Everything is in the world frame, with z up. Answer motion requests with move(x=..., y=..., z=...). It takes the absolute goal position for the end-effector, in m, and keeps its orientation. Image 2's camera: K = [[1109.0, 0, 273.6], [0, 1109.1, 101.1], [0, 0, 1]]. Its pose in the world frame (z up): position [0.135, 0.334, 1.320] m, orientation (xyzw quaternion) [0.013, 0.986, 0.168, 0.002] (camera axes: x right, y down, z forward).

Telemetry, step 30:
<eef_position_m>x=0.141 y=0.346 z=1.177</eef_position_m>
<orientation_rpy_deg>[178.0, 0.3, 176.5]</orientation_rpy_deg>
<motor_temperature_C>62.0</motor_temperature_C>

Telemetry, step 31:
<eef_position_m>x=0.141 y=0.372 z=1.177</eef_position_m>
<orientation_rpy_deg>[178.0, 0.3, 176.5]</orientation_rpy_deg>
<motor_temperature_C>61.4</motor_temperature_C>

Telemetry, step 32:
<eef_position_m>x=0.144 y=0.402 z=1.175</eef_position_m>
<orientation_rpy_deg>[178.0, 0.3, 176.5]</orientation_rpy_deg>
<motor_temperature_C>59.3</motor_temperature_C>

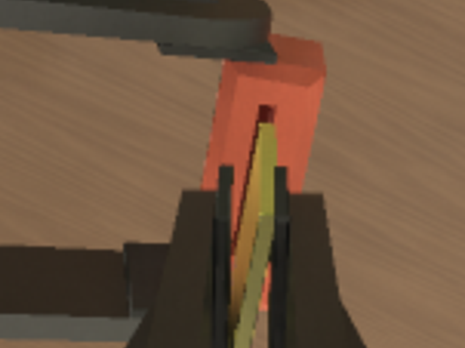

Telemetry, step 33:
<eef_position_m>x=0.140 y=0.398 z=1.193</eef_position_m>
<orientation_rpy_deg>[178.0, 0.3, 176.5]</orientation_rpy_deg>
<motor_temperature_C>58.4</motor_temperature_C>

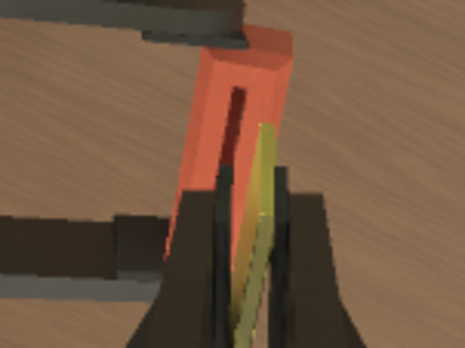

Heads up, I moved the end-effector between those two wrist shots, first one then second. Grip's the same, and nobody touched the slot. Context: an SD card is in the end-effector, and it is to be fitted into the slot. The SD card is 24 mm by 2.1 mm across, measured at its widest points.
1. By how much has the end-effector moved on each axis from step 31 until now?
x=-0.001 y=0.026 z=0.016
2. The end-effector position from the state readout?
x=0.140 y=0.398 z=1.193
